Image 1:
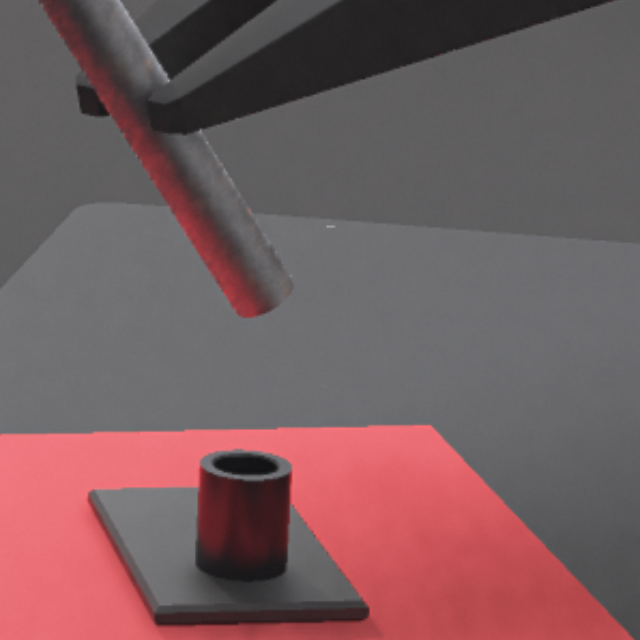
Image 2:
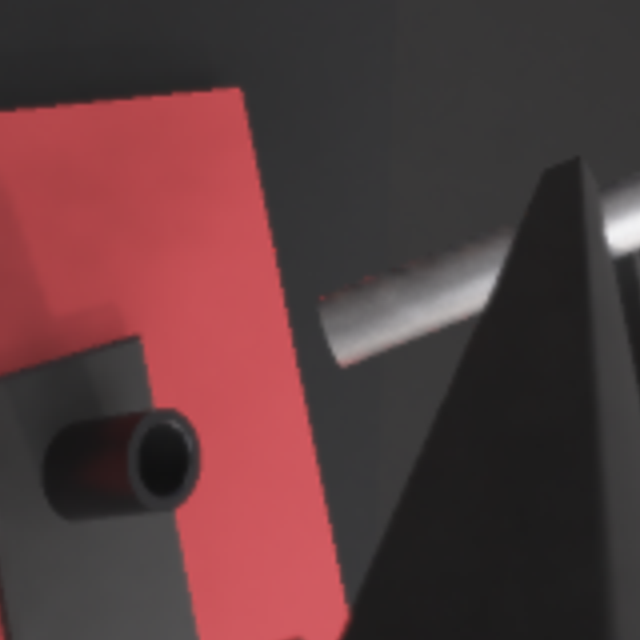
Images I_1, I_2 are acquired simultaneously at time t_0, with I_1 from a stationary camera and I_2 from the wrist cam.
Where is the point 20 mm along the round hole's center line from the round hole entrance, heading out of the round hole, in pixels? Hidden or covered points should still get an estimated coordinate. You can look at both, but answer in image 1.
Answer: (252, 335)
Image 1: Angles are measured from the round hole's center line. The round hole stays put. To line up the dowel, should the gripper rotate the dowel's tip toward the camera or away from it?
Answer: Rotate the tip 18° toward the camera.
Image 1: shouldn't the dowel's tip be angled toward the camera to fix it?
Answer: yes
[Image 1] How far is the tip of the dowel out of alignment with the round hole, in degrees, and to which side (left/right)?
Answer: 29 degrees, right
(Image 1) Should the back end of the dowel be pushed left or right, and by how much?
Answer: Right, 29°
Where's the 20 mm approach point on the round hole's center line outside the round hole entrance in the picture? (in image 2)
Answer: (280, 443)
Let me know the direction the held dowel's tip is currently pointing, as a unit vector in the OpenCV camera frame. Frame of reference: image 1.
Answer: [0.55, 0.74, 0.38]
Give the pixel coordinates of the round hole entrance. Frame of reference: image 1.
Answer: (245, 464)
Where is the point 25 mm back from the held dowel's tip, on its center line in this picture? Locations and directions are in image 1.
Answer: (180, 162)
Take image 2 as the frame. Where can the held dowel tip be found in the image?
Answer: (329, 332)
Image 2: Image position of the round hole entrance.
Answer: (165, 459)
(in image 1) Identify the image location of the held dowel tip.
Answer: (264, 295)
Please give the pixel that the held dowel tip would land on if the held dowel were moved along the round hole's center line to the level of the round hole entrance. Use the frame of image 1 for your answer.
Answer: (254, 493)
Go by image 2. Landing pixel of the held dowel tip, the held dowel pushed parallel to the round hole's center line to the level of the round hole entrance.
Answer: (157, 363)
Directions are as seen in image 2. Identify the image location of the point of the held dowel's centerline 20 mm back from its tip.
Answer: (477, 274)
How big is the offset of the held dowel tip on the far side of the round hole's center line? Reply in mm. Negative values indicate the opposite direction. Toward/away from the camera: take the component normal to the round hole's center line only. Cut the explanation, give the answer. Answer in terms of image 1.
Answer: -12.6
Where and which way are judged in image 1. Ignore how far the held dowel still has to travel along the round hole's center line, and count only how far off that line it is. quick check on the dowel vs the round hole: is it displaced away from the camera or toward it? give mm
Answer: toward the camera, 12.6 mm
